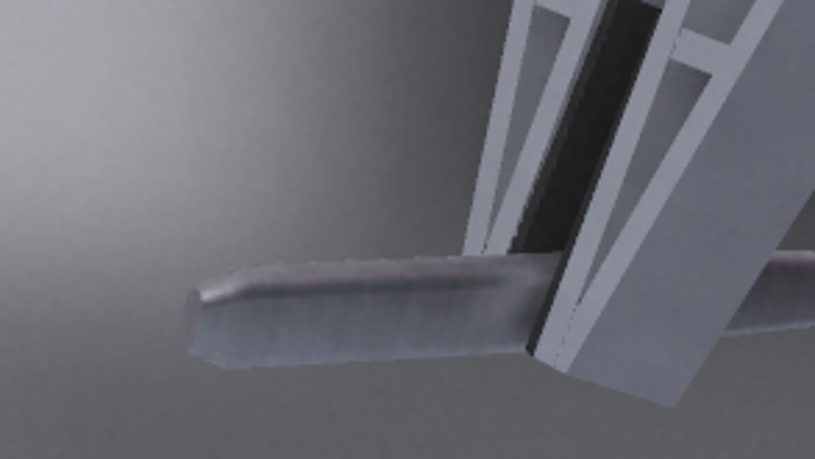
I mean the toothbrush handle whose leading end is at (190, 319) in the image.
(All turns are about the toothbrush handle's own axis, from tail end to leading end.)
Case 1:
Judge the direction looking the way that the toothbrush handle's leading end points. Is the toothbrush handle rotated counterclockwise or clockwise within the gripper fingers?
counterclockwise
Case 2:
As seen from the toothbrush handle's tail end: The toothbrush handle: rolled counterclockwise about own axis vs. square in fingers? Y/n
yes
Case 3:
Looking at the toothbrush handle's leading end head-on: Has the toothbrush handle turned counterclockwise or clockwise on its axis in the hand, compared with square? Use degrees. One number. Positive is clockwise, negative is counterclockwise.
11
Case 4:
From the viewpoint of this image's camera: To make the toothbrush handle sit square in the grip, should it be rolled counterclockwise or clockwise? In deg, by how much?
counterclockwise, 11°
